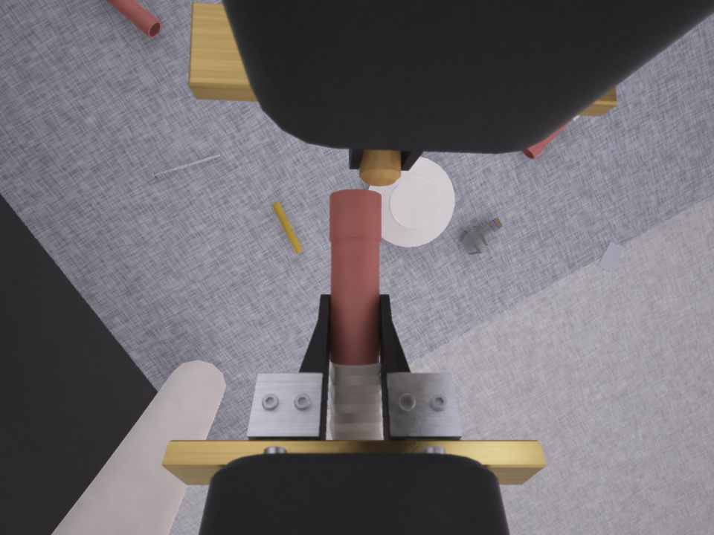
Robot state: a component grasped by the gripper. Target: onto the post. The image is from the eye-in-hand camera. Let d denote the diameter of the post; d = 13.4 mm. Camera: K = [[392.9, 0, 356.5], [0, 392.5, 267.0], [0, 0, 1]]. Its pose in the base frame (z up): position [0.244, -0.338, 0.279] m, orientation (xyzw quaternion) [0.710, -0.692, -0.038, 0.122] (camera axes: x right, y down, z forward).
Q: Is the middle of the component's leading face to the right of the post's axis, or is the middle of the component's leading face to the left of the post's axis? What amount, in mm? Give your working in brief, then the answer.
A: Leading end at [355, 195], post at [380, 182]
Gap along the axis ≈ 2.6 mm
Pushed straight on, it lands at [355, 187]
Its miss has a component of 24.4 px to the left
Scale that way ≈ 3.06 px/mm
Offset = 24.4 / 3.06 = 8.0 mm
Answer: 8.0 mm left
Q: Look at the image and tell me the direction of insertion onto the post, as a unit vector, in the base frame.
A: [0.95, 0.00, -0.31]
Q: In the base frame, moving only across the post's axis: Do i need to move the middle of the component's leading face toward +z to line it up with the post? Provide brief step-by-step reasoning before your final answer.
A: Move to the right ≈ 8.0 mm, along [0.05, -0.99, 0.14]
Move away from the viewer ≈ -6.3 mm, along [-0.30, -0.15, -0.94]
z: 8.0 × 0.14 + -6.3 × -0.94 = 7.0 mm
Answer: Yes
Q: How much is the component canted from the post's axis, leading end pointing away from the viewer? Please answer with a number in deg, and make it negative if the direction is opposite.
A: -1
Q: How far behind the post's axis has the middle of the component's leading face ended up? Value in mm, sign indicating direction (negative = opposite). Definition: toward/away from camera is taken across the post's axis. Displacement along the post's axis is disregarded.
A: 6.3
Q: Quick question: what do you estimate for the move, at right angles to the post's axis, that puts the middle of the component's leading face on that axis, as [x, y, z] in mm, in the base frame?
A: [2.3, -6.9, 7.0]
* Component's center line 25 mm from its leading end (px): [355, 270]
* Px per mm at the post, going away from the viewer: 1.0
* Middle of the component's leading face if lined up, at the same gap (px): [380, 190]
